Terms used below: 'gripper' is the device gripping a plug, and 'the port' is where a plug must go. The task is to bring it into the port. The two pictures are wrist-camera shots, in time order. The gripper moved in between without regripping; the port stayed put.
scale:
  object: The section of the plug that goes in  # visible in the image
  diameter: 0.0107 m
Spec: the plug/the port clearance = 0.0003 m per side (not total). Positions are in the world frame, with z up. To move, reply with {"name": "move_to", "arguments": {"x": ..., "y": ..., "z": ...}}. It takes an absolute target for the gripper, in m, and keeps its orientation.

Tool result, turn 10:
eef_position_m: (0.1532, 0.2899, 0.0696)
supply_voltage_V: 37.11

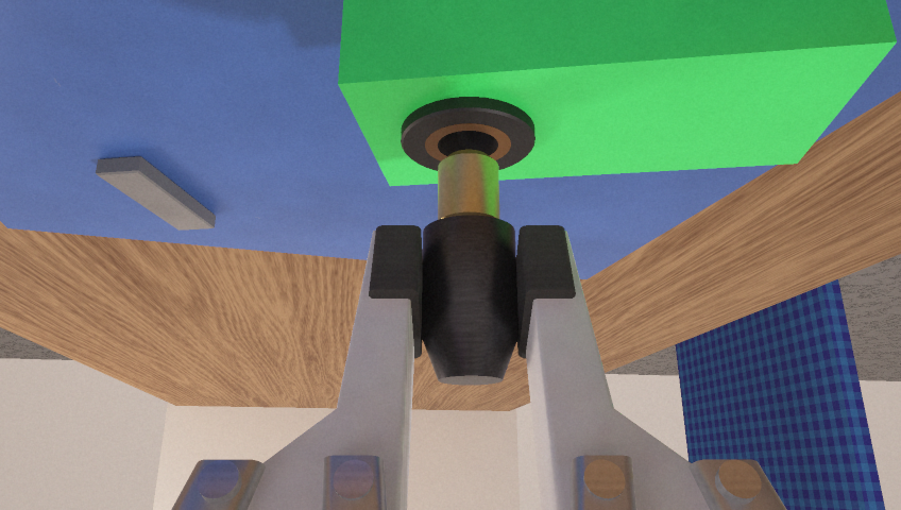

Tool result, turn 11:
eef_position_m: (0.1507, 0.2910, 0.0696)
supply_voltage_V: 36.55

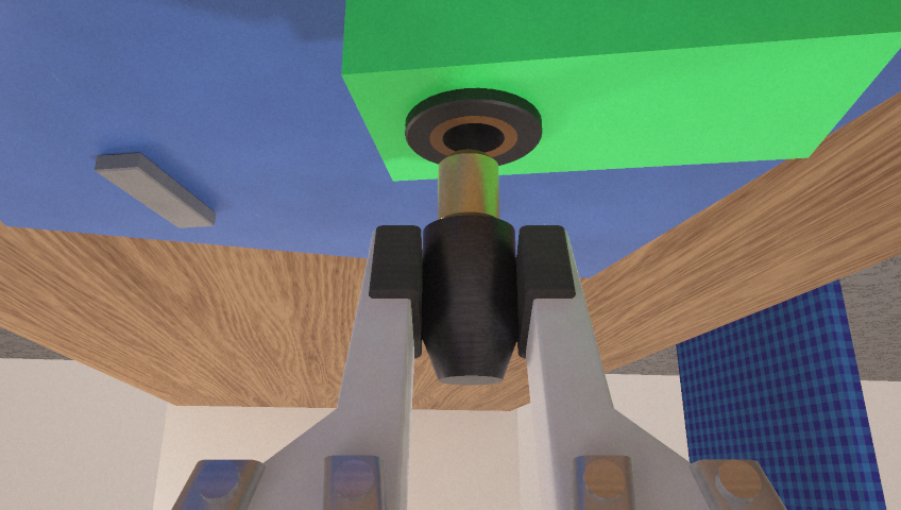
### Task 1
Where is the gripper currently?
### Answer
(0.1507, 0.2910, 0.0696)
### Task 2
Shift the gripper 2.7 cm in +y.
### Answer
{"name": "move_to", "arguments": {"x": 0.1507, "y": 0.3180, "z": 0.0696}}
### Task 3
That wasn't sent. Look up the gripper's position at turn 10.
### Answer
(0.1532, 0.2899, 0.0696)
